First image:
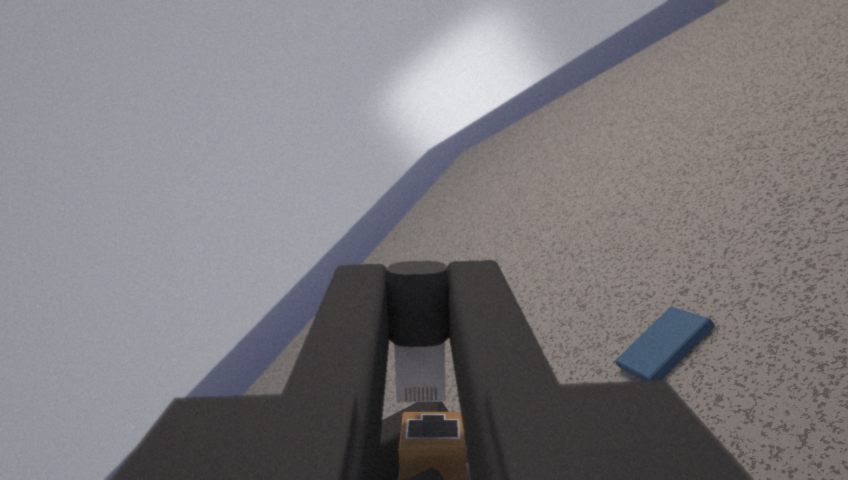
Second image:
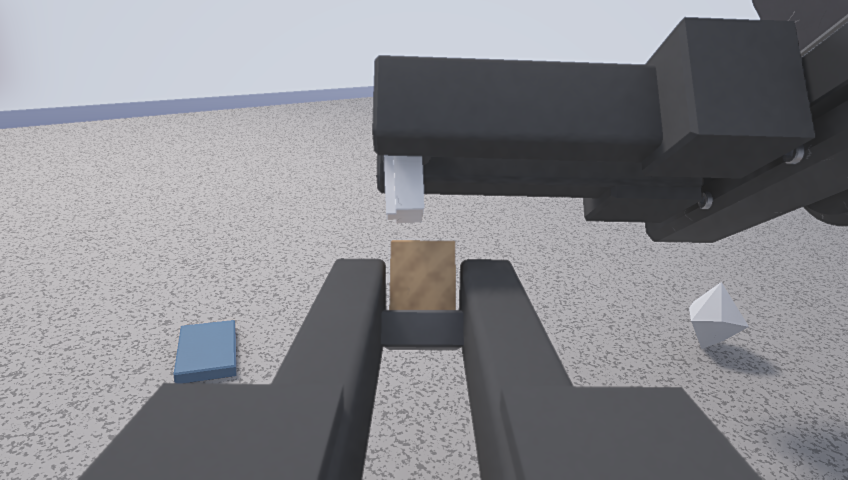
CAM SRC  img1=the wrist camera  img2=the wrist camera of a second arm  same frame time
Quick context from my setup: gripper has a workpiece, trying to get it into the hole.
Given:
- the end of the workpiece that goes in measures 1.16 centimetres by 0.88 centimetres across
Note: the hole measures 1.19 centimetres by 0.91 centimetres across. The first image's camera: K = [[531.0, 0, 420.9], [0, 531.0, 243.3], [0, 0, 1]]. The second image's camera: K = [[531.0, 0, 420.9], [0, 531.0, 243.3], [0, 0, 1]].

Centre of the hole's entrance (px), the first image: (432, 428)
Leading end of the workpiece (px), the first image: (420, 395)
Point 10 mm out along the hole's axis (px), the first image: (431, 391)
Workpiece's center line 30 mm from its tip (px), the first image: (417, 275)
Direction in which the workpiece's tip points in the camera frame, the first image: [0.03, 0.98, 0.22]
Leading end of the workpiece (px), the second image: (409, 216)
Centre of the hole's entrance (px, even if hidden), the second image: (423, 247)
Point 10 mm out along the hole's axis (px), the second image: (423, 207)
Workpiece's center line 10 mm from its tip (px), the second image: (407, 177)
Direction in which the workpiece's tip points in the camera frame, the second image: [0.05, 0.97, -0.23]
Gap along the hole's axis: 6.9 mm
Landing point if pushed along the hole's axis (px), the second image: (409, 244)
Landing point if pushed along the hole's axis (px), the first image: (421, 420)
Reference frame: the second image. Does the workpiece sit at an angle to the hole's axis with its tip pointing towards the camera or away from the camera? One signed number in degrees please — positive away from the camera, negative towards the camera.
0
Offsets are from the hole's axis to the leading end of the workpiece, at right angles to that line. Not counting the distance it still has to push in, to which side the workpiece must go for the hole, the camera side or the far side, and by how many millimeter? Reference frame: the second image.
To the far side, 2.7 mm.
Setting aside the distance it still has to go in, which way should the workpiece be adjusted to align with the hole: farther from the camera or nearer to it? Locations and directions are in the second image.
Farther
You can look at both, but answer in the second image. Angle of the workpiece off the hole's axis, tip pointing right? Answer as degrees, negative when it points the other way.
3
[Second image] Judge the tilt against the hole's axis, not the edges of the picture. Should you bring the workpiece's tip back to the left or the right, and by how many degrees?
The left, 3°
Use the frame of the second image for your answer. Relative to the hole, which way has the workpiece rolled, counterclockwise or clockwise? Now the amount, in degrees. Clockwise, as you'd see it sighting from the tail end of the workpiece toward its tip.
Counterclockwise, 3°
